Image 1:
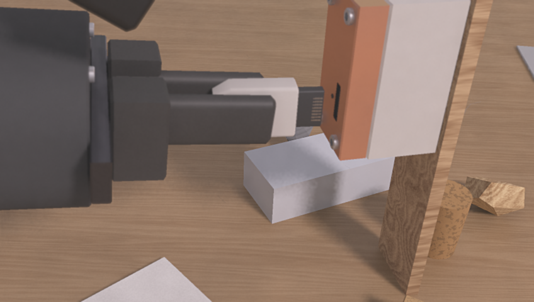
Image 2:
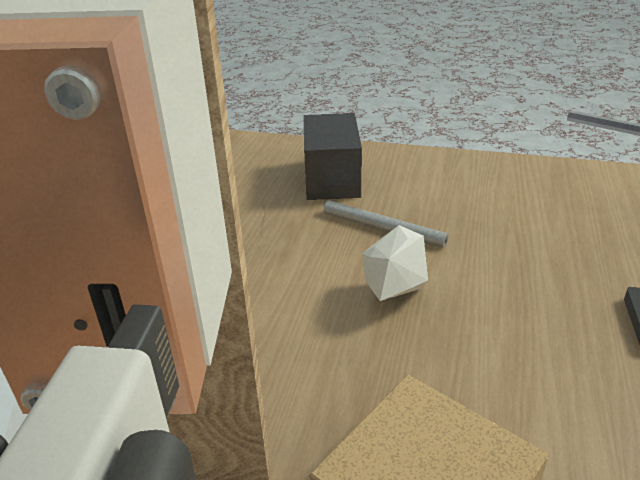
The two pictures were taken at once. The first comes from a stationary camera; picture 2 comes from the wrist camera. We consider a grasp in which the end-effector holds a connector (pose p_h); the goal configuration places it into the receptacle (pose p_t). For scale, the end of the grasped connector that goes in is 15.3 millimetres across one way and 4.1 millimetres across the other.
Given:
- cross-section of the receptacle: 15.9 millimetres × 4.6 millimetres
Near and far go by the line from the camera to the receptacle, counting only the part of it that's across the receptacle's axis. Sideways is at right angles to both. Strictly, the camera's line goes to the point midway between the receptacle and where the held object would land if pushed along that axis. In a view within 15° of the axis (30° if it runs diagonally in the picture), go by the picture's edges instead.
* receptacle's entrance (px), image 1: (336, 102)
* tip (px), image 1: (321, 106)
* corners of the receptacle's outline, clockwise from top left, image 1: (337, 81), (341, 87), (336, 122), (333, 116)
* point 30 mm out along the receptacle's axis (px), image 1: (262, 108)
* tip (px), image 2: (157, 347)
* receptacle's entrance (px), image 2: (113, 323)
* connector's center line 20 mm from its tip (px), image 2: (94, 477)
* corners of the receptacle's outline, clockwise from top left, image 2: (85, 283), (116, 283), (138, 360), (110, 360)
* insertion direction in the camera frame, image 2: [0.02, -0.58, 0.82]
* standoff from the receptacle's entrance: 10 mm
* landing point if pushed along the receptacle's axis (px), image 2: (173, 299)
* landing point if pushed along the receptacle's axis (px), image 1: (346, 104)
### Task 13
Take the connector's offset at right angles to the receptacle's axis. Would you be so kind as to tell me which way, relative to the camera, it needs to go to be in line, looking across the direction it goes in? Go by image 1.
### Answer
Away from the camera
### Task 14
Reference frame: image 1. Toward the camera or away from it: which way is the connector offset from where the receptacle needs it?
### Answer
Toward
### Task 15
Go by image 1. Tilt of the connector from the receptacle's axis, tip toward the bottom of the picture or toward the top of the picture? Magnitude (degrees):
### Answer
down, 3.2 degrees
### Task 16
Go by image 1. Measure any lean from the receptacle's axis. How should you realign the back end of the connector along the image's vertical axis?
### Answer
Tilt it down
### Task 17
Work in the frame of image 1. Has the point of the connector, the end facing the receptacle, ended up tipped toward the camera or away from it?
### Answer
Toward the camera
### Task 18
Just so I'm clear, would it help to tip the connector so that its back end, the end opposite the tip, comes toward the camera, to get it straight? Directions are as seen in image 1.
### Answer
Yes
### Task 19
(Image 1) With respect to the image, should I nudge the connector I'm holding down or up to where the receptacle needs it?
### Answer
up
